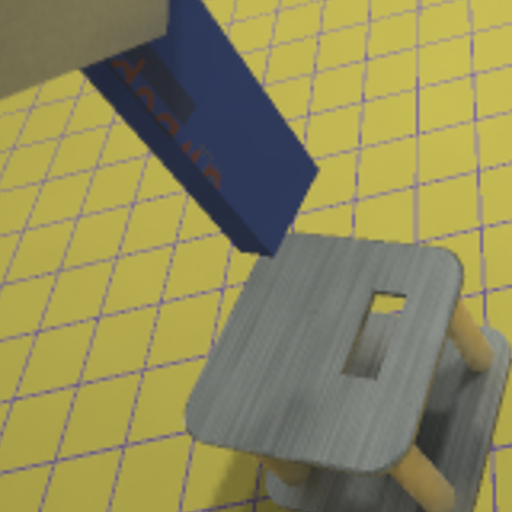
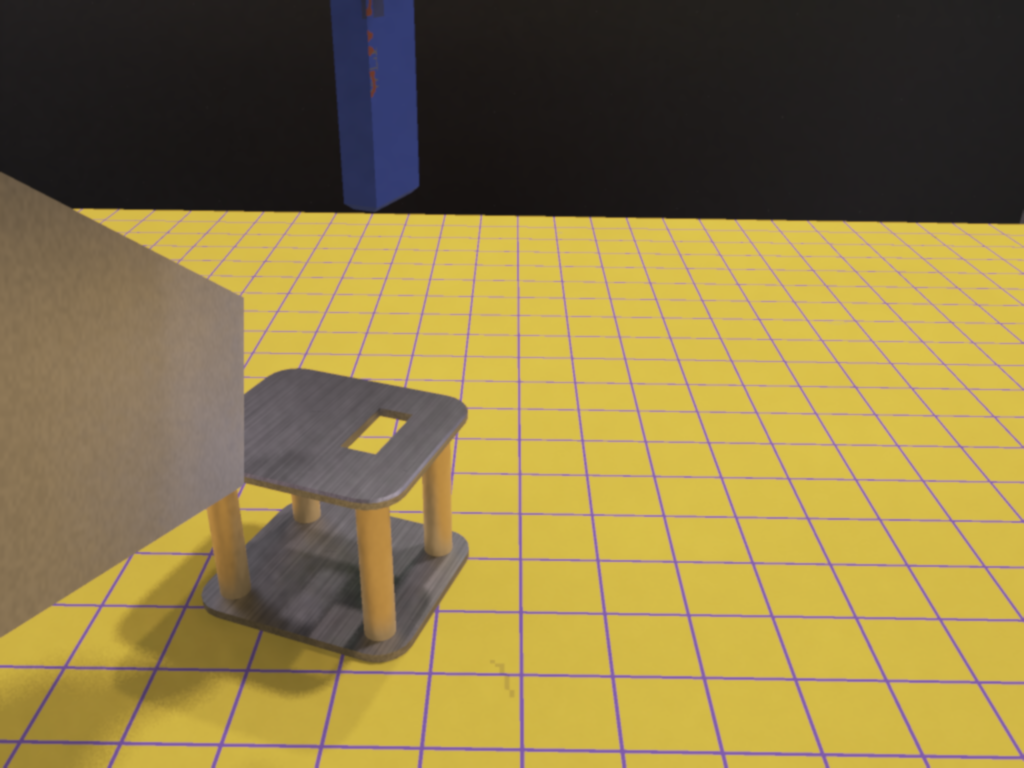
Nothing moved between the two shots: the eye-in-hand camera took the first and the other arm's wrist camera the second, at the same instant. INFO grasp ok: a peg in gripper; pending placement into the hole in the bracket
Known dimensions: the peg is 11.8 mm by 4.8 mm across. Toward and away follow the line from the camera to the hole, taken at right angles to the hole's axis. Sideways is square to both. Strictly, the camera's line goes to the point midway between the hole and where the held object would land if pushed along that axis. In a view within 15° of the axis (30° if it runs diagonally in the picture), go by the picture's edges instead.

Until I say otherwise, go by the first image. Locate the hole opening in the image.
[374, 333]

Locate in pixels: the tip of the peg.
[284, 213]

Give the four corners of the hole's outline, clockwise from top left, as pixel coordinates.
[373, 290], [407, 294], [376, 380], [340, 374]

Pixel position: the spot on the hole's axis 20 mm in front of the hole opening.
[322, 266]

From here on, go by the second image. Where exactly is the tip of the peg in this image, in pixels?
[383, 200]

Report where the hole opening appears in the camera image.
[377, 430]

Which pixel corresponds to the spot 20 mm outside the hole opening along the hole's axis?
[370, 313]

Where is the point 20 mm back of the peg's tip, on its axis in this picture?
[375, 43]

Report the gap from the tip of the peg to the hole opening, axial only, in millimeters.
38 mm

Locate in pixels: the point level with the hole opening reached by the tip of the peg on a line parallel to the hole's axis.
[395, 443]

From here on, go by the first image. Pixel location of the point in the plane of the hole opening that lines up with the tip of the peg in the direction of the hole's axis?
[394, 354]

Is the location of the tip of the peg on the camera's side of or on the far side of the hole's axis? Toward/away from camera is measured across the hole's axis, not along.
Camera's side

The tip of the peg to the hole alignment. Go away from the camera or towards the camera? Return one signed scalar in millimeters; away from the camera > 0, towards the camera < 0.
5

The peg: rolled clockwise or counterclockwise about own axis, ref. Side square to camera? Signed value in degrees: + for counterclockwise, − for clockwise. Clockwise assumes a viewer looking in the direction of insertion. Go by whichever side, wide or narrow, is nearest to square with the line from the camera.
32

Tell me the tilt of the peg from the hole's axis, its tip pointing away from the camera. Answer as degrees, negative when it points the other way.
0

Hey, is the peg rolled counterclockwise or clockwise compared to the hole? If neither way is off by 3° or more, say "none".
none

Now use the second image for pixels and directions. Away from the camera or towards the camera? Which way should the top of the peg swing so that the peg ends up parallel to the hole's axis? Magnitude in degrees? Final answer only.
0°
